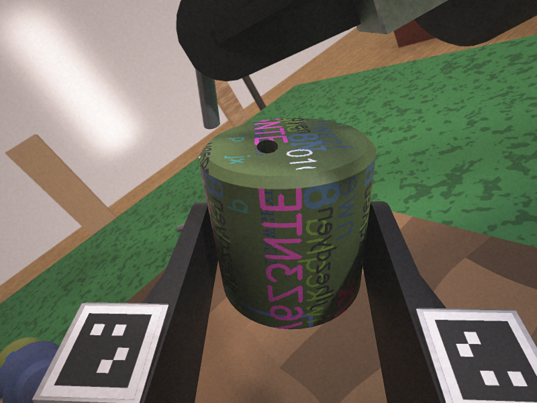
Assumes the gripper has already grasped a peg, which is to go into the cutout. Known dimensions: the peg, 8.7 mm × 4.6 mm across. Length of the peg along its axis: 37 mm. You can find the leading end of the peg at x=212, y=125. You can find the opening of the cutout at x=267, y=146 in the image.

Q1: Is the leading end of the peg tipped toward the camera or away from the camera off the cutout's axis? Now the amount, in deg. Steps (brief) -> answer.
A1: Leading end at x=212, y=125
10 mm back along its center line: x=207, y=88
If it were straight, that would be at x=206, y=88
The difference has a component of 0.3 px away from the camera
At about 0.72 px/mm, that's 0.3 / 0.72 = 0.4 mm
Its back end leans asin(0.4 / 10) = 2° that way, so its leading end points toward the camera
So: Toward, 2 deg

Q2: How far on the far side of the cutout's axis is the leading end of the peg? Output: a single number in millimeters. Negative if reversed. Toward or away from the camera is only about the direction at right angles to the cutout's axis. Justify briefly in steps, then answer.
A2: Leading end at x=212, y=125, cutout at x=267, y=146
Gap along the axis ≈ 1.6 mm
Pushed straight in, it lands at x=212, y=130
Its miss has a component of 21.0 px away from the camera
Scale that way ≈ 1.22 px/mm
Offset = 21.0 / 1.22 = 17.2 mm
So: +17.2

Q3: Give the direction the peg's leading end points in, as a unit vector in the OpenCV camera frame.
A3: [0.05, 0.88, 0.47]

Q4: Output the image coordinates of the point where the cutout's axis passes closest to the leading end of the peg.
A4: x=266, y=140
